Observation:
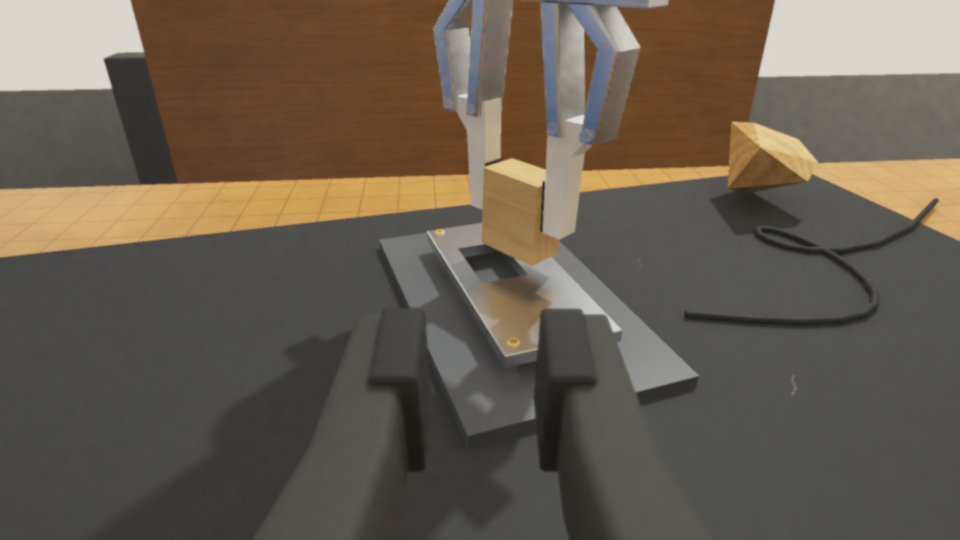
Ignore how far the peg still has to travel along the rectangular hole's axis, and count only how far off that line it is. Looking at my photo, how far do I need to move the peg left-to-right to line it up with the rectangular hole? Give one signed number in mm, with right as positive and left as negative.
-12.7 mm

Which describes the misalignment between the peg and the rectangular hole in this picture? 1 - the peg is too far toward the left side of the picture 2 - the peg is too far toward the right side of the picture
2

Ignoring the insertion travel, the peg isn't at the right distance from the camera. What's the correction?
Move it farther from the camera.

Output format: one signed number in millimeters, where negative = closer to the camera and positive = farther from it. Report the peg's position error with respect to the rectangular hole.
-4.9

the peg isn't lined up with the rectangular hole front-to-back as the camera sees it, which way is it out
forward, toward the camera

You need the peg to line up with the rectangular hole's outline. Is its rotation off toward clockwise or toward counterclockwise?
It's off toward counterclockwise.

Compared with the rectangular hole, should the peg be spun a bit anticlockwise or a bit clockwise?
clockwise
